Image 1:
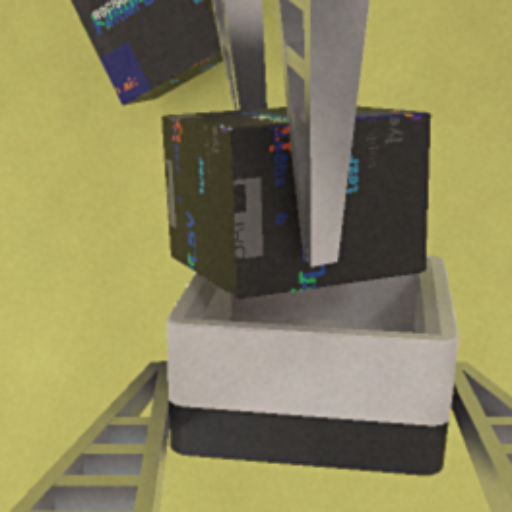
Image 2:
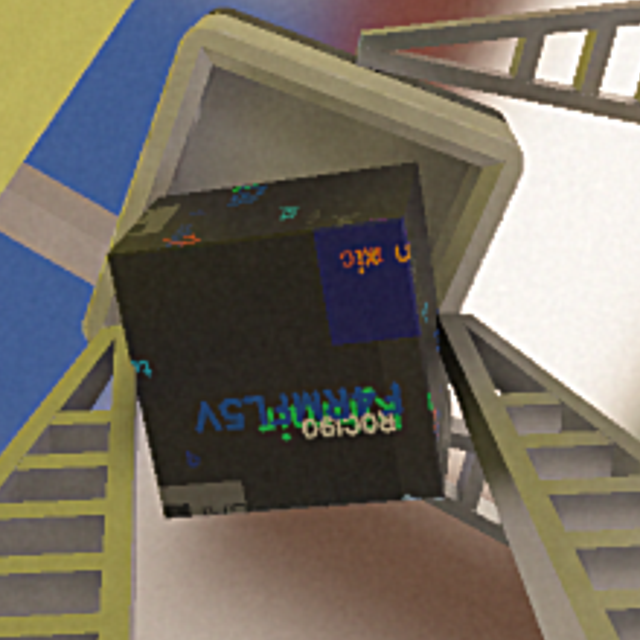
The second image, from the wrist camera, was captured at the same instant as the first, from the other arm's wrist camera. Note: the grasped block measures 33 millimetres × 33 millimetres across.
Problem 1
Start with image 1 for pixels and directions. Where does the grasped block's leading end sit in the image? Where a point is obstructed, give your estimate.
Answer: (291, 265)
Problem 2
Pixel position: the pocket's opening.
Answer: (318, 285)
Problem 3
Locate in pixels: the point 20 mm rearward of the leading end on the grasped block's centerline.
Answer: (288, 146)
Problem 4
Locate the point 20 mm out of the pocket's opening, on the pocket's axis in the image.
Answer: (324, 172)
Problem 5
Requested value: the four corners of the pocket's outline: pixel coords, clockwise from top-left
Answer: (232, 250), (420, 260), (428, 329), (197, 314)
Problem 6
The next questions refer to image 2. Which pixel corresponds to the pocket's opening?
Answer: (295, 250)
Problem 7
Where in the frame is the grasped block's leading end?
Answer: (306, 303)
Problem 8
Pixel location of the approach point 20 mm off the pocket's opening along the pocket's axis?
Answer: (285, 296)
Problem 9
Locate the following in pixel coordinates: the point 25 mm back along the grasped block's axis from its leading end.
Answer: (276, 377)
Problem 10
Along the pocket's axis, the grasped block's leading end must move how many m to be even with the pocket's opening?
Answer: 0.0046 m
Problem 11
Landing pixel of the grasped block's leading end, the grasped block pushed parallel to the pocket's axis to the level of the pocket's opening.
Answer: (308, 292)
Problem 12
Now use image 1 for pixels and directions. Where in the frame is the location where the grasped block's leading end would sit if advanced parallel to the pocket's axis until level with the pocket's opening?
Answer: (290, 290)
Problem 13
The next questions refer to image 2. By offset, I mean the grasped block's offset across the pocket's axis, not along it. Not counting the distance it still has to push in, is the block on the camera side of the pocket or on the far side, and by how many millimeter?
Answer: On the far side, 5.4 mm.
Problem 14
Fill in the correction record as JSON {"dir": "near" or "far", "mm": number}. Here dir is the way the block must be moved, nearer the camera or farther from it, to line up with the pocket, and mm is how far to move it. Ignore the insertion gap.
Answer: {"dir": "near", "mm": 5.4}
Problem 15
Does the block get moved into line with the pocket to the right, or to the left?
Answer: left
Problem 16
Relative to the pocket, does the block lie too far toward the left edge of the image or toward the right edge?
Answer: It lies too far toward the right edge.
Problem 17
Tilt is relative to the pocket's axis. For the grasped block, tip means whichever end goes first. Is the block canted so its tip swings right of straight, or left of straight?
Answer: Right
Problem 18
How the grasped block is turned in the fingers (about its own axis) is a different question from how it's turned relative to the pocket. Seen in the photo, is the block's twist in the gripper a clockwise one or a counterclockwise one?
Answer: It's a counterclockwise twist.
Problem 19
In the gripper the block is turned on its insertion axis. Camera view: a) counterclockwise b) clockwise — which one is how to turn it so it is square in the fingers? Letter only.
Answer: b
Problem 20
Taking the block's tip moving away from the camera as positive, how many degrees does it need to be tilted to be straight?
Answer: 3°
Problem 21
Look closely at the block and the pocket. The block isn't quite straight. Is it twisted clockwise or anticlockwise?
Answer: anticlockwise
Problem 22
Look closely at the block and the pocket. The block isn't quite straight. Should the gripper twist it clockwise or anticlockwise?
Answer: clockwise
